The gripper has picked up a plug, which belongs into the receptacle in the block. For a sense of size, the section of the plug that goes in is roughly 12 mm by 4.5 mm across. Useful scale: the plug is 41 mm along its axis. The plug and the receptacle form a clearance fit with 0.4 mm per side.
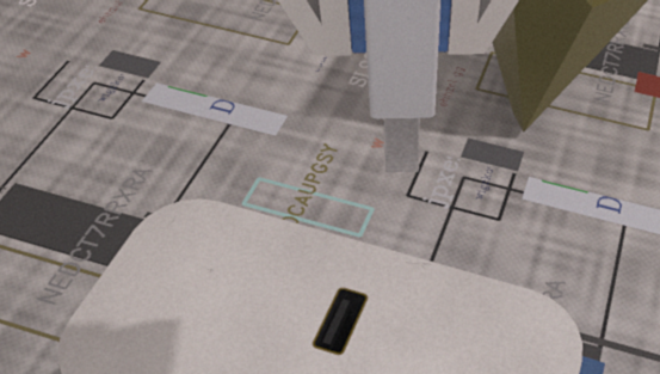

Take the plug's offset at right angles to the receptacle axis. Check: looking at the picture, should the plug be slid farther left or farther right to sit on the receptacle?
Farther left
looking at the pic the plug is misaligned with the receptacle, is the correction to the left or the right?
to the left
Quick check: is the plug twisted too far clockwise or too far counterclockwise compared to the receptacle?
counterclockwise
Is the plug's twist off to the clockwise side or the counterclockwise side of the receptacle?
counterclockwise
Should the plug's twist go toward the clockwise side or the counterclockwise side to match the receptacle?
clockwise
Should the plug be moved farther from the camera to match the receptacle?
No
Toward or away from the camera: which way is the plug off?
Away from the camera
